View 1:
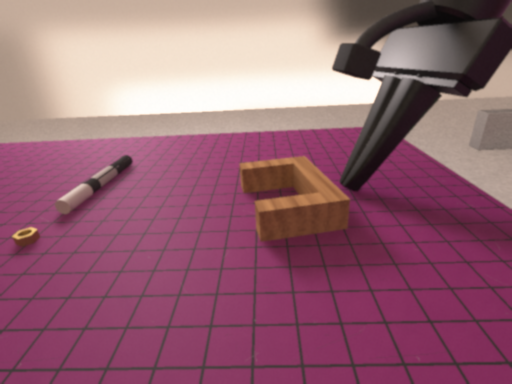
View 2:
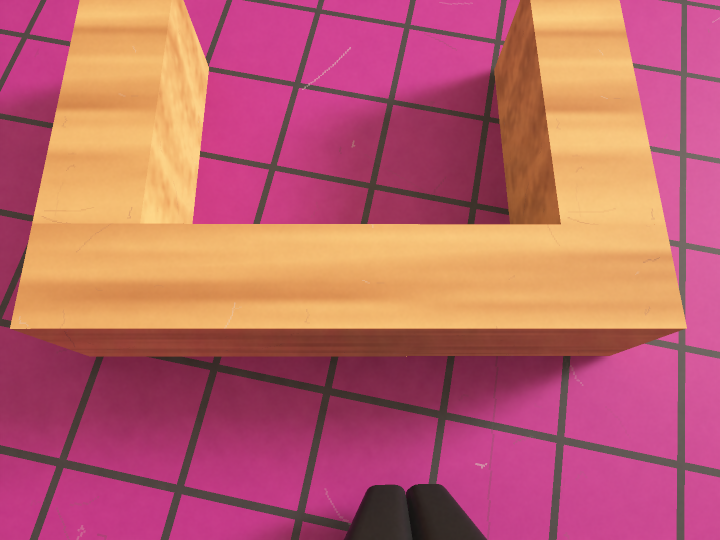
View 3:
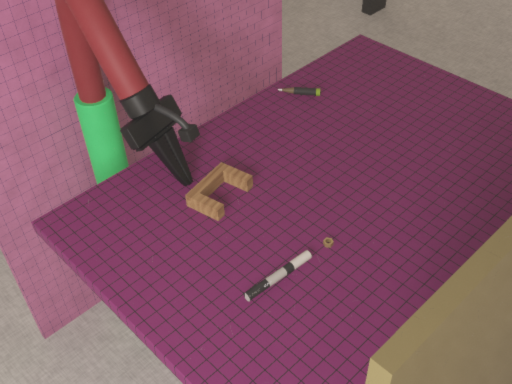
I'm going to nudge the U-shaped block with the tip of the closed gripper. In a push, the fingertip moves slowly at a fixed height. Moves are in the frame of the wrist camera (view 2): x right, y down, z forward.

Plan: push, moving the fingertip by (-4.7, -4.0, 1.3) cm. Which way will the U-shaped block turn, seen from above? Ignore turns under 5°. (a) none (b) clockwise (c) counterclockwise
b

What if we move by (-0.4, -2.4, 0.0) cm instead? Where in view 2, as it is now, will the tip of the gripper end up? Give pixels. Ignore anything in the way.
(385, 395)
